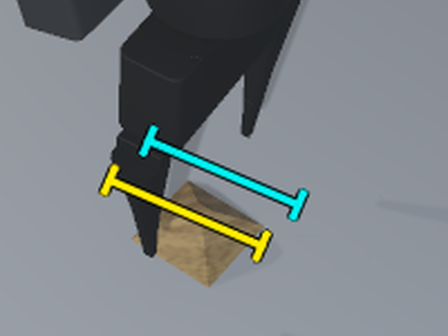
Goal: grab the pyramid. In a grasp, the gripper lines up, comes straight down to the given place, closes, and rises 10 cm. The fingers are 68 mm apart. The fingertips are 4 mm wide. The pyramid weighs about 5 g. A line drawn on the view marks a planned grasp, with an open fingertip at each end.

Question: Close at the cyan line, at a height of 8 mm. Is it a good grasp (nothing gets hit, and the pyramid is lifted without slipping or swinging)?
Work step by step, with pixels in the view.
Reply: Open fingertips: (148, 140) and (298, 204)
Way in: clear.
Between the pads: nothing. They close 13 mm to the side of it.
Answer: No
